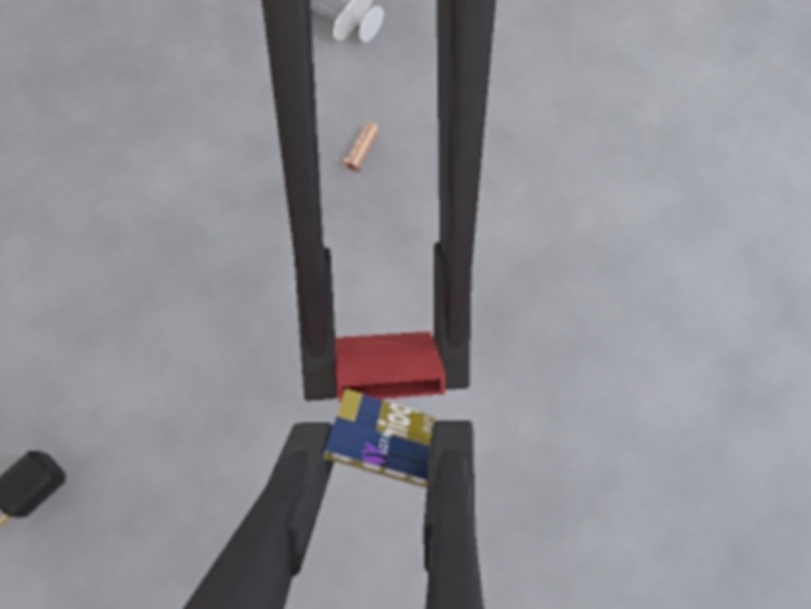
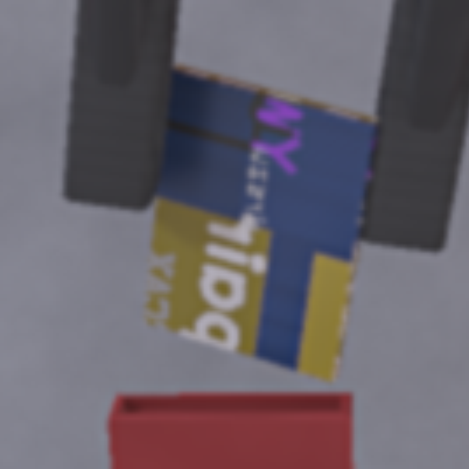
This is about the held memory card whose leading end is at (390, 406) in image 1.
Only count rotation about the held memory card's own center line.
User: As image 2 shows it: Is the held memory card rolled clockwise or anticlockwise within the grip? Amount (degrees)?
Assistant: clockwise, 19 degrees
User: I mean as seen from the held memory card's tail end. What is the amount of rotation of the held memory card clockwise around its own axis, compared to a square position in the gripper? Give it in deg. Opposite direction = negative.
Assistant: 19
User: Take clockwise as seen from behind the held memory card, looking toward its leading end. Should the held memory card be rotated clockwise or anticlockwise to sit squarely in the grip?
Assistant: anticlockwise
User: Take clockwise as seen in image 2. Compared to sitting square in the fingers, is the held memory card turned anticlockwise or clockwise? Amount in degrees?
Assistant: clockwise, 19 degrees
